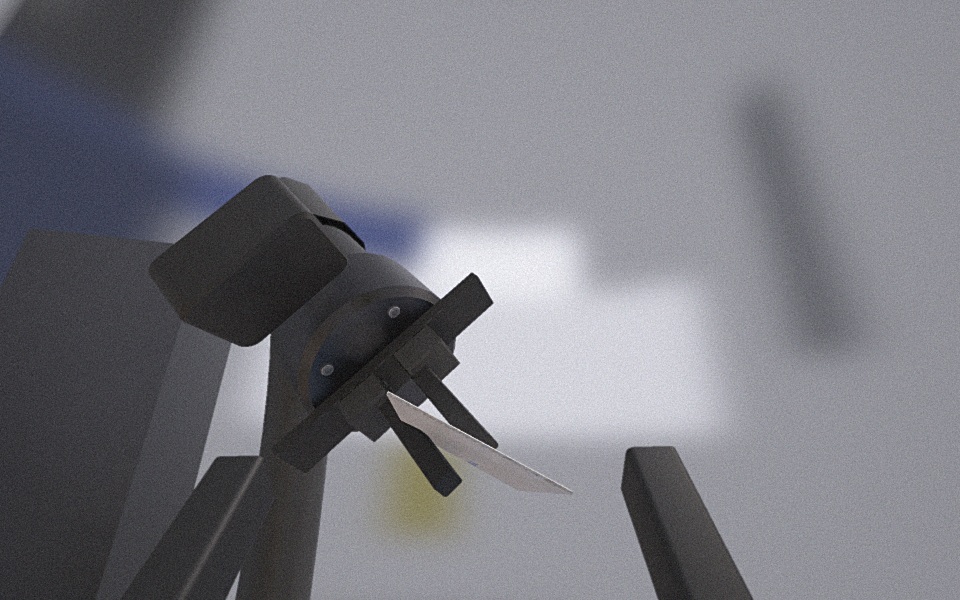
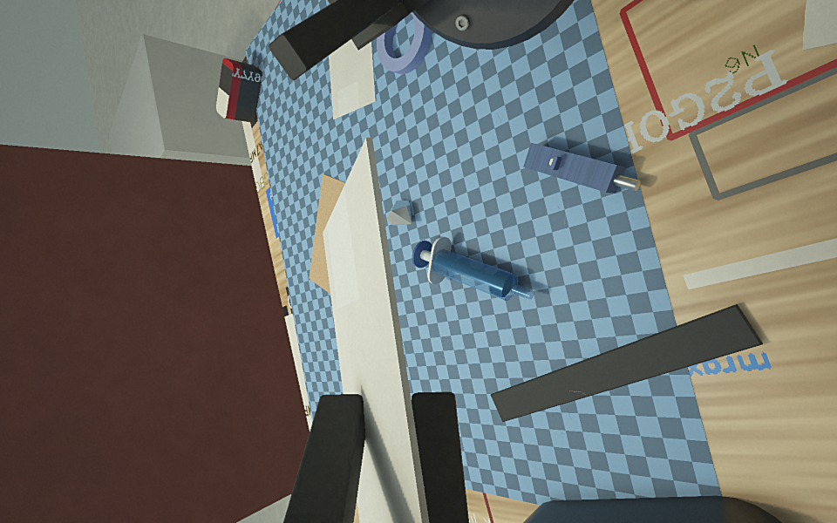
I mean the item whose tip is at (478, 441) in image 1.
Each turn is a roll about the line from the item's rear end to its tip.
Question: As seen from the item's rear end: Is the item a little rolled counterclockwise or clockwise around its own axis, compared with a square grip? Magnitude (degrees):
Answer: 19.8° clockwise

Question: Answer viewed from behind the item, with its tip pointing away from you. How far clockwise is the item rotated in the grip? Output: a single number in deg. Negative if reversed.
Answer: 19.8
